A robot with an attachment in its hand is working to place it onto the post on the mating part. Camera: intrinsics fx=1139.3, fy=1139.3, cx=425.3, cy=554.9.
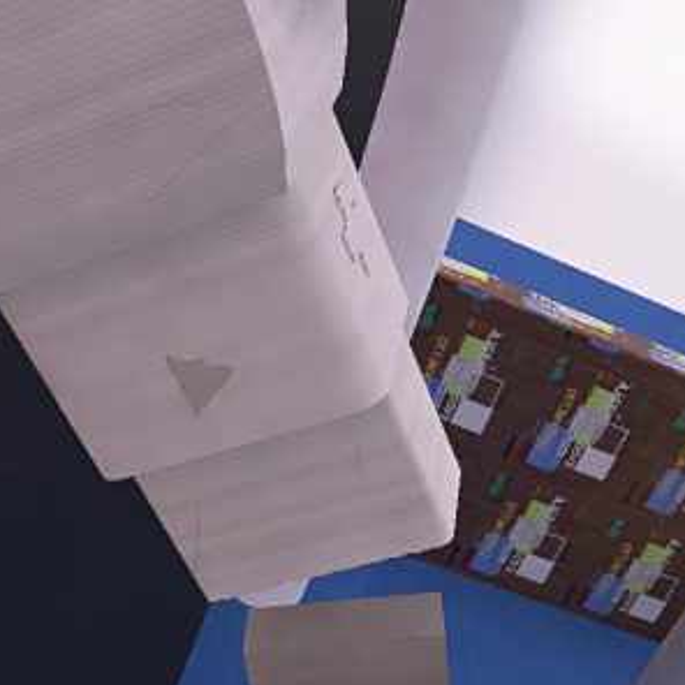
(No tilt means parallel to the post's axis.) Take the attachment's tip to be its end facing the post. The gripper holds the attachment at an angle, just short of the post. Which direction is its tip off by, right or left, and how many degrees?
Right, 16 degrees
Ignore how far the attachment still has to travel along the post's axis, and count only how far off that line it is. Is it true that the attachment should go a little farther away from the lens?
No
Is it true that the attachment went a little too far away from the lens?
Yes
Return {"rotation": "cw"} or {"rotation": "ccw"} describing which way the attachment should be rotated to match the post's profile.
{"rotation": "ccw"}
